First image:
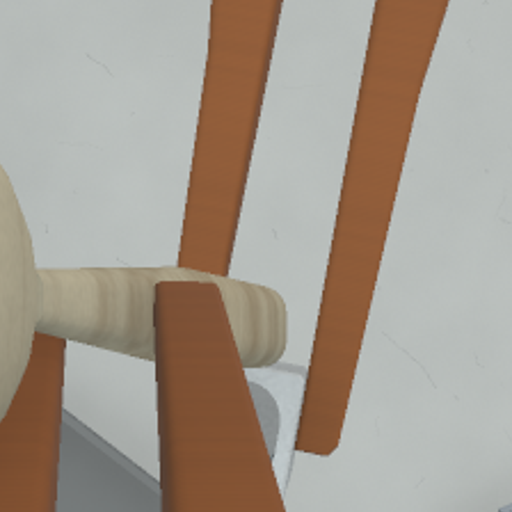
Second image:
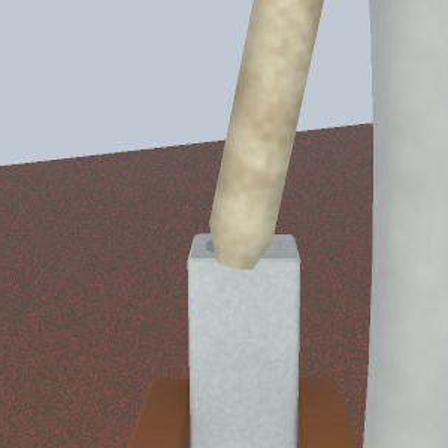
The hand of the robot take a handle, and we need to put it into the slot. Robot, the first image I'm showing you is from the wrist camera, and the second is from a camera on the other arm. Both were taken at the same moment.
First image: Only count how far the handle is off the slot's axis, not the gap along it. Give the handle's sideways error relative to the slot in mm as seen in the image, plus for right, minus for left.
+4.0 mm
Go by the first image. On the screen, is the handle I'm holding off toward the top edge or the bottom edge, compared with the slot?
top
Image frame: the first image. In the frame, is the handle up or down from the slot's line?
It's up from the line in the frame.
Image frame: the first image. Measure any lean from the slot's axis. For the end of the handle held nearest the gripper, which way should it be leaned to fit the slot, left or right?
right
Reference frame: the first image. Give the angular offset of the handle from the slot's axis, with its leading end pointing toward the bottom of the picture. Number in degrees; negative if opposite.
+1
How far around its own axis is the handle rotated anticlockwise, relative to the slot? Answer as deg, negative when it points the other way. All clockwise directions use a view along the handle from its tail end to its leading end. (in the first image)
+11
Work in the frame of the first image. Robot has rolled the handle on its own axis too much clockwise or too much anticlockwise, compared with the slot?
anticlockwise
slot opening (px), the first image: x=237, y=432
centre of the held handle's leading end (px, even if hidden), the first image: x=266, y=327
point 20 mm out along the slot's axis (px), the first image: x=227, y=443
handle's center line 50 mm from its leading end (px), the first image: x=147, y=313
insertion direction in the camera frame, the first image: [0.13, 0.11, 0.99]
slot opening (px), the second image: x=244, y=245
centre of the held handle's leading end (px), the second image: x=233, y=262
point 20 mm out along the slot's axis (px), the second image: x=244, y=100
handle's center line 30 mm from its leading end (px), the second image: x=284, y=19
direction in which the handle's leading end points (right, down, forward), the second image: [-0.21, 0.95, 0.24]
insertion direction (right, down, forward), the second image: [-0.01, 0.96, 0.26]
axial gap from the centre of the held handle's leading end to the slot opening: 0.6 mm
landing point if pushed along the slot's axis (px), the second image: x=233, y=267
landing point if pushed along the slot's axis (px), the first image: x=267, y=327
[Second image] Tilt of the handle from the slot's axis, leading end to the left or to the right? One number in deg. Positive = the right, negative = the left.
-12
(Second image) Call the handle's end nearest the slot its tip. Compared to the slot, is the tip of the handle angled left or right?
Left.
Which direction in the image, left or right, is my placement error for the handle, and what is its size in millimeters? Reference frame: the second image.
Left, 1.4 mm
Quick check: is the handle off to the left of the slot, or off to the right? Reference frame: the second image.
It's off to the left.
